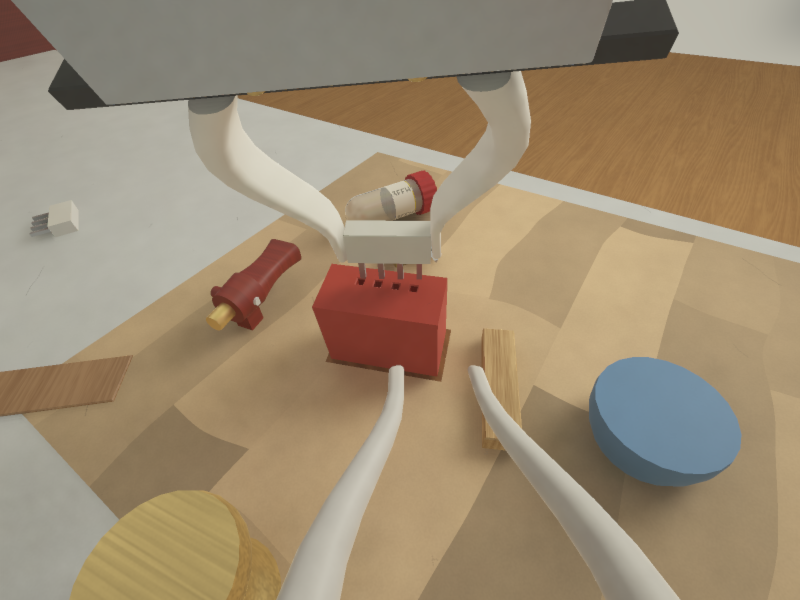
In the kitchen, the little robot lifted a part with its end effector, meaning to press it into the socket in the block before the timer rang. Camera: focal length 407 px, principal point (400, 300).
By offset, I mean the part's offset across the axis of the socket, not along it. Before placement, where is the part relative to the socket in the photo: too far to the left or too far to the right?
It's too far to the right.
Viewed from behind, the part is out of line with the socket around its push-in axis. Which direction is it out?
Counterclockwise
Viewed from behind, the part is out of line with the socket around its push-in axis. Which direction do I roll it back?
Clockwise
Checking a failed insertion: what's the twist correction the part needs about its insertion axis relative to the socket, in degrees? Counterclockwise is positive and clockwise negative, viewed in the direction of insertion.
-10.1°
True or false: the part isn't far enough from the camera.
False
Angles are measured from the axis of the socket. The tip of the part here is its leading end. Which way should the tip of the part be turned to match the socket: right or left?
Right
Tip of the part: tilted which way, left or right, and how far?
2.0° to the left
